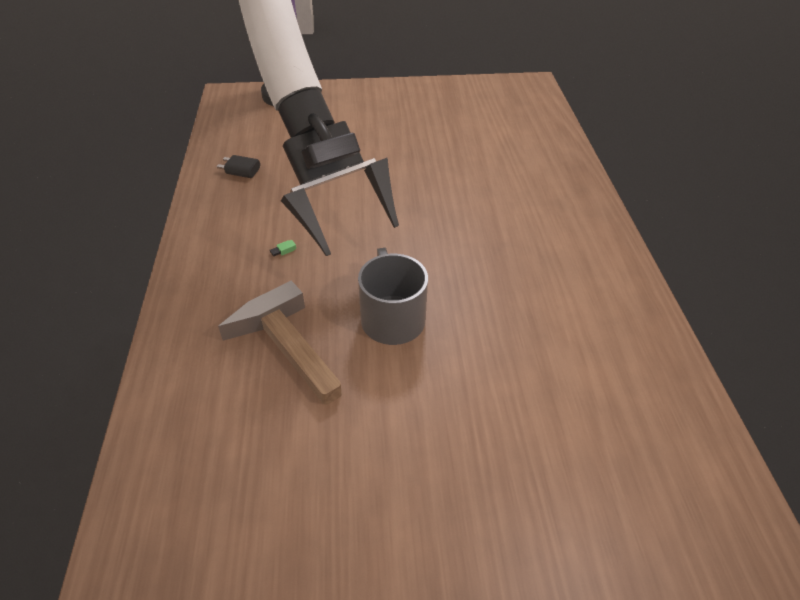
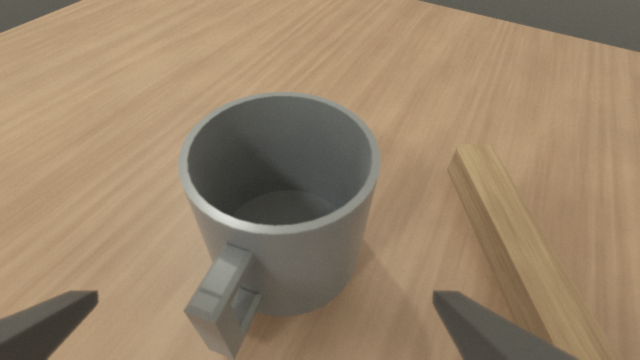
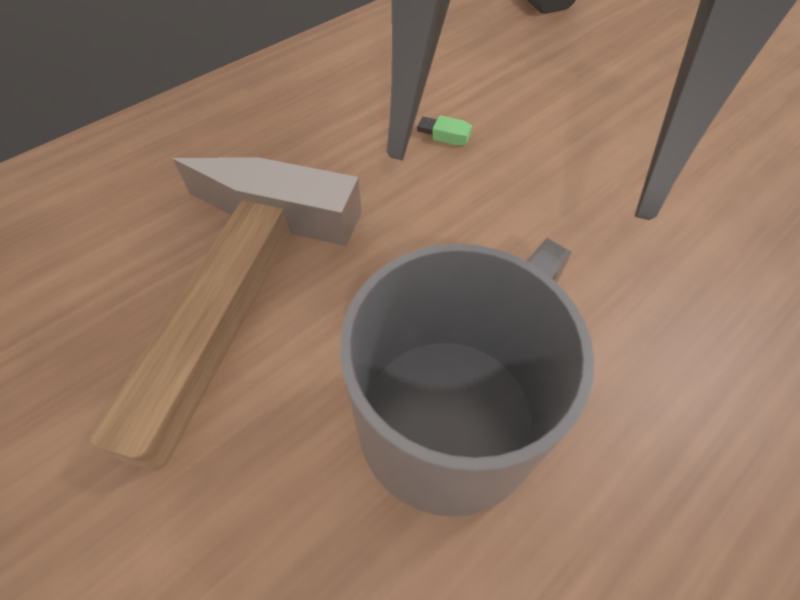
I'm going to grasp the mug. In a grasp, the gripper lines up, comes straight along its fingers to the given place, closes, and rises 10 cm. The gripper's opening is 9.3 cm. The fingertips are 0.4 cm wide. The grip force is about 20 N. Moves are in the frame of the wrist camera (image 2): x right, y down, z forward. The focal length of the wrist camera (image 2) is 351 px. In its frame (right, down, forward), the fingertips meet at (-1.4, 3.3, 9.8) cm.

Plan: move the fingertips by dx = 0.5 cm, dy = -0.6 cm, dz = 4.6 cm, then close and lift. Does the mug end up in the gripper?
Yes

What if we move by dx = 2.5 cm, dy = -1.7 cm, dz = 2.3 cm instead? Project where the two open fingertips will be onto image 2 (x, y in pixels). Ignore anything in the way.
(213, 224) and (481, 226)

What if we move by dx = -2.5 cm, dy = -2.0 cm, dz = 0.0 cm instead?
(7, 221) and (345, 224)

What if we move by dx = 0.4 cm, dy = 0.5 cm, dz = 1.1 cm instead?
(132, 299) and (432, 299)

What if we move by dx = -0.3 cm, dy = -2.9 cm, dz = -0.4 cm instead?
(79, 189) and (427, 193)

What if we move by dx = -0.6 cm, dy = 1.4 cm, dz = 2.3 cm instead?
(124, 313) and (395, 313)
